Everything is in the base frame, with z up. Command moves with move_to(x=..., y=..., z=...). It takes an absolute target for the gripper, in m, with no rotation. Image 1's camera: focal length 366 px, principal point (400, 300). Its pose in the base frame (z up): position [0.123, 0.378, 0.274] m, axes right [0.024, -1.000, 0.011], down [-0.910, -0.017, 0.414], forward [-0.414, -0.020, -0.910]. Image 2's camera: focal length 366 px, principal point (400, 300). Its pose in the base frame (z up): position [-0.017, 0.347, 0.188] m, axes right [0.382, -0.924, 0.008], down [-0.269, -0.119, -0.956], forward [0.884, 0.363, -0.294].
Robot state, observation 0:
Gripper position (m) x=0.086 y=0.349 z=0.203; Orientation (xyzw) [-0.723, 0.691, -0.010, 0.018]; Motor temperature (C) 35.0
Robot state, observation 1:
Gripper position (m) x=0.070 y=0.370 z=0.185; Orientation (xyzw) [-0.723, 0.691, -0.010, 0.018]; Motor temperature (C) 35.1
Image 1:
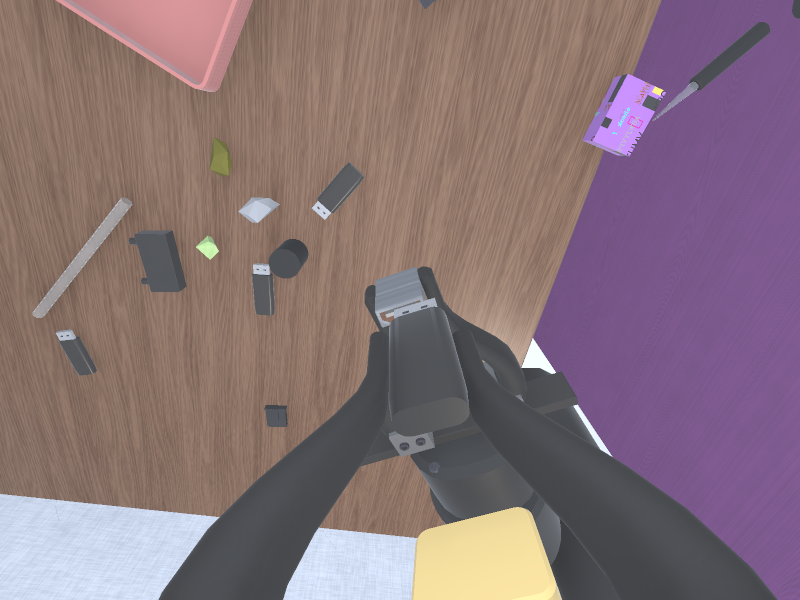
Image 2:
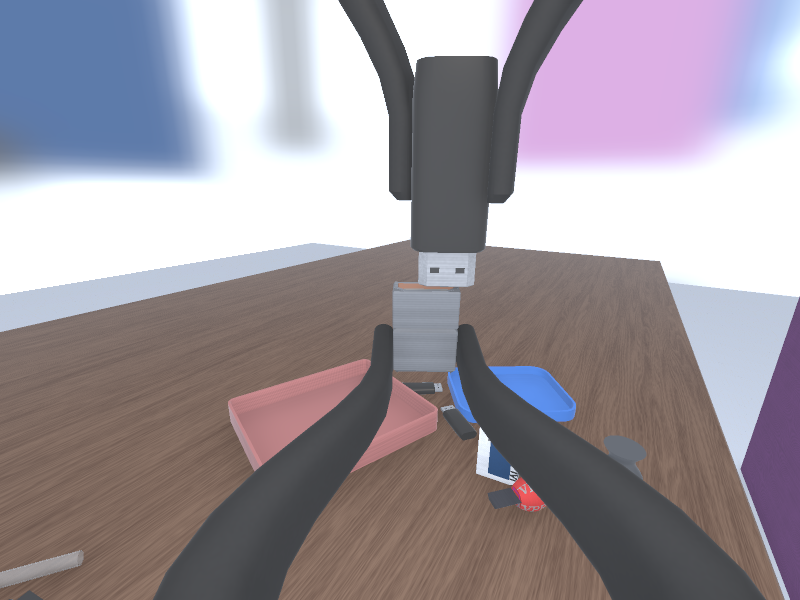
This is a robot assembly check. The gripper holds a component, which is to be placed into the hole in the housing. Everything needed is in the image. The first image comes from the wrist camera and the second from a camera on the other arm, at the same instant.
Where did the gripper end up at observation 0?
x=0.086 y=0.349 z=0.203
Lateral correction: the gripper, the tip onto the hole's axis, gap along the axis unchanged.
move_to(x=0.068, y=0.375, z=0.185)
